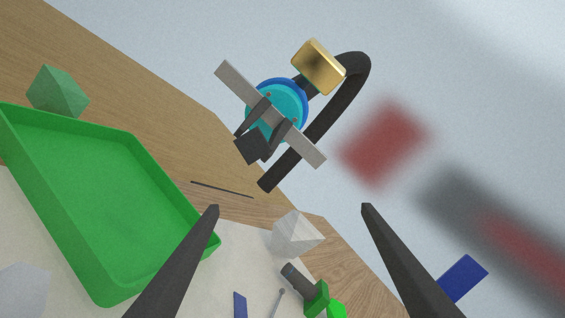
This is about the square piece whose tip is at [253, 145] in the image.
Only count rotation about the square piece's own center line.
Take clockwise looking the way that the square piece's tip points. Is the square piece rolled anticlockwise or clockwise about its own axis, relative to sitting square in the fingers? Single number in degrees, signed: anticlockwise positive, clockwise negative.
+16
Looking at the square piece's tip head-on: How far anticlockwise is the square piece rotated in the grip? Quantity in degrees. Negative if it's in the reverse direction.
-16
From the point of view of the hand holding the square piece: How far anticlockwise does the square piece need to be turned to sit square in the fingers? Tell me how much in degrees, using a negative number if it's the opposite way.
-16
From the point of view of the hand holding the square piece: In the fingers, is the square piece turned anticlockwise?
yes
